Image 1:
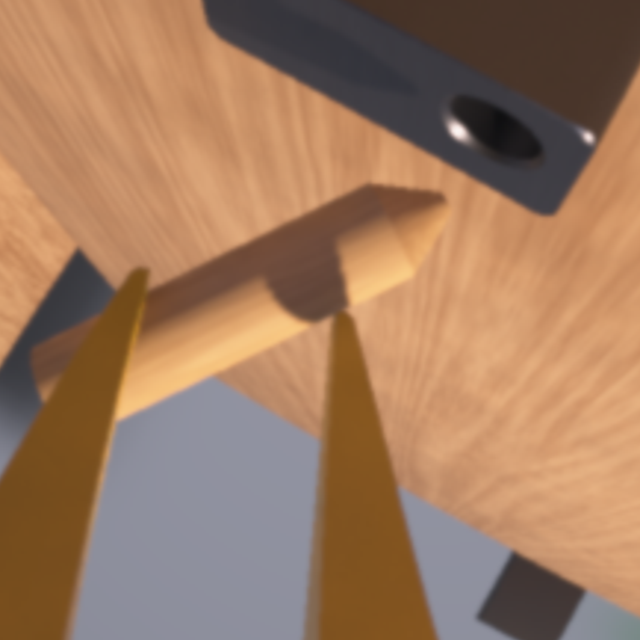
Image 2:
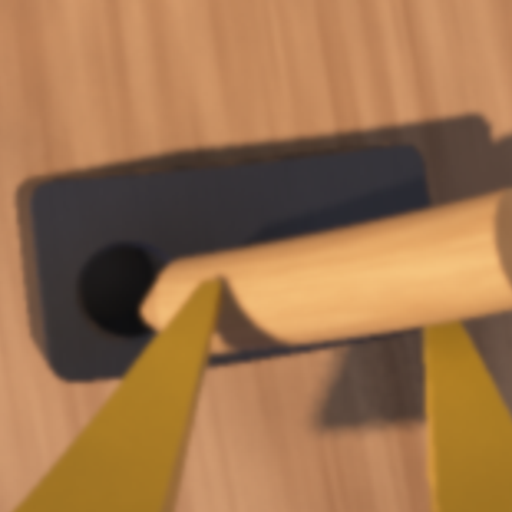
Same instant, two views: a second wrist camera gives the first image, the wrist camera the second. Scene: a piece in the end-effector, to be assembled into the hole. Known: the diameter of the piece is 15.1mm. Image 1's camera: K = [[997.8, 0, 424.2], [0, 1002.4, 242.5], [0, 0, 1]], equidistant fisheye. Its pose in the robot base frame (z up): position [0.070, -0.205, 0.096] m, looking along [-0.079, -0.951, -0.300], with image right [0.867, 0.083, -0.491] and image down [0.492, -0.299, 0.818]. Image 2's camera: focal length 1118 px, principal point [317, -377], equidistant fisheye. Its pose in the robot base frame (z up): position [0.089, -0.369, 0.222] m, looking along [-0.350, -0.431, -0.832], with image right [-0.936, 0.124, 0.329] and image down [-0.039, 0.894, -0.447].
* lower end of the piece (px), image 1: [446, 202]
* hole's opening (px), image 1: [492, 133]
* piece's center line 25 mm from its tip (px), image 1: [291, 277]
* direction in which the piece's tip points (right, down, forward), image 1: [0.90, -0.44, 0.08]
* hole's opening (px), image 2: [130, 293]
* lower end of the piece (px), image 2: [150, 311]
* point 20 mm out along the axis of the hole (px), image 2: [154, 308]
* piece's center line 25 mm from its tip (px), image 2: [275, 294]
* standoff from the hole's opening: 13.9 mm
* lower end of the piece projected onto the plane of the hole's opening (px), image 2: [134, 300]
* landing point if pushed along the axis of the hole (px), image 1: [490, 128]
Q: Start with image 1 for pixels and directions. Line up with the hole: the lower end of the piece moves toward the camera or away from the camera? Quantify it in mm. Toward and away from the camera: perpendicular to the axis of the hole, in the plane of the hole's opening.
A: away, 1.4 mm
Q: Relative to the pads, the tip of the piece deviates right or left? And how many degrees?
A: right, 51°
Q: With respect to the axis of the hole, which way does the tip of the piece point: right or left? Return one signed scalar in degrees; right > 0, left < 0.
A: 33
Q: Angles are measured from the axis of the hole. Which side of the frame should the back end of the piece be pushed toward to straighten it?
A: Right
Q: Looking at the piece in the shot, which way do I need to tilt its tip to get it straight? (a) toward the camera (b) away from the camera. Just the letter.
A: b
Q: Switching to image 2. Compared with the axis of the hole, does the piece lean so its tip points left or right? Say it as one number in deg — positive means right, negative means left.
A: -32
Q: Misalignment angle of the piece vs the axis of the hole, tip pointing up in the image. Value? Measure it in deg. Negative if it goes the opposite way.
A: -12
